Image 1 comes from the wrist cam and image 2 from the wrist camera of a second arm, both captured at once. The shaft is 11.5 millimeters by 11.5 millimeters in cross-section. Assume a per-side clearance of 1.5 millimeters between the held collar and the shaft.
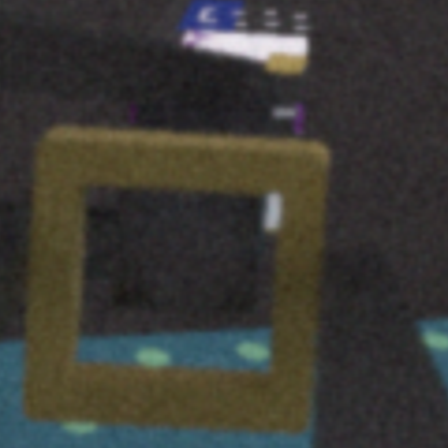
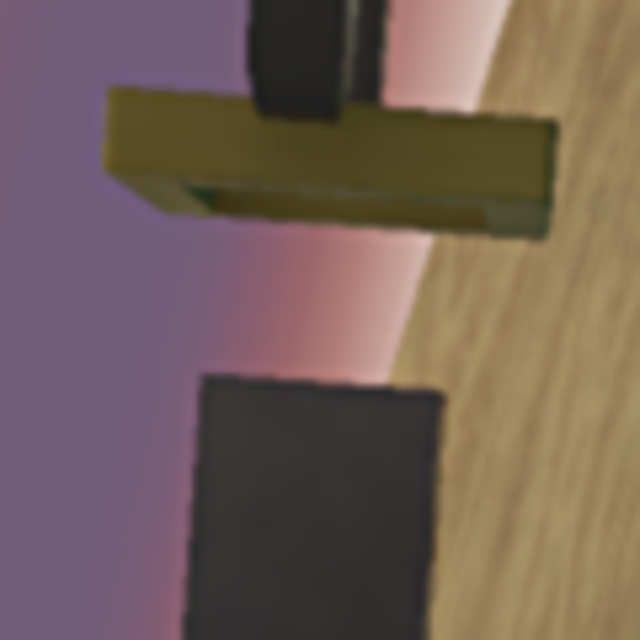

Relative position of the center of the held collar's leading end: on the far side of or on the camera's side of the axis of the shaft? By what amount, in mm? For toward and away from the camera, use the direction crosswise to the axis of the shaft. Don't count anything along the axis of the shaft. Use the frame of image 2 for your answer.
0 mm
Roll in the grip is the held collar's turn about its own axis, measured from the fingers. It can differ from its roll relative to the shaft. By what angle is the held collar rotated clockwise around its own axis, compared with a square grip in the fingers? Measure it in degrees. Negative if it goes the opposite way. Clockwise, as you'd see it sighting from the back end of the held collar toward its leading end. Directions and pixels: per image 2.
0
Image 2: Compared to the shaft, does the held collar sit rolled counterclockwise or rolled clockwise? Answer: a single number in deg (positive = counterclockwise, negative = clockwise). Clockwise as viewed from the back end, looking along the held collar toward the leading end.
0
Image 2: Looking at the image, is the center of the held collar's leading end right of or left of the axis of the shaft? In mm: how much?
0 mm
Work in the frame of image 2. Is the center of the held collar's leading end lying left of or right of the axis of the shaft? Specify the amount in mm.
0 mm
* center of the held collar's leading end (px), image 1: [179, 271]
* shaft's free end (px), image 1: [186, 240]
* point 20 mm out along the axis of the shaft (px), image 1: [164, 316]
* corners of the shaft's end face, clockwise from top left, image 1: [118, 165], [263, 173], [254, 314], [110, 307]
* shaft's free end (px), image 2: [329, 385]
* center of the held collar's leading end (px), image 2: [342, 210]
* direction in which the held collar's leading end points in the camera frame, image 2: [-0.07, 1.00, -0.02]
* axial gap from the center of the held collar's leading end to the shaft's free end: 9 mm
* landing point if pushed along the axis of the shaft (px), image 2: [330, 385]
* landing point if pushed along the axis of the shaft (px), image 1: [188, 241]
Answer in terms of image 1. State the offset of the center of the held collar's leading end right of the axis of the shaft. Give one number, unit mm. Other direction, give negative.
0
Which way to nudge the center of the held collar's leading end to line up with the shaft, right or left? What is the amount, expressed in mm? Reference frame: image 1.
0 mm
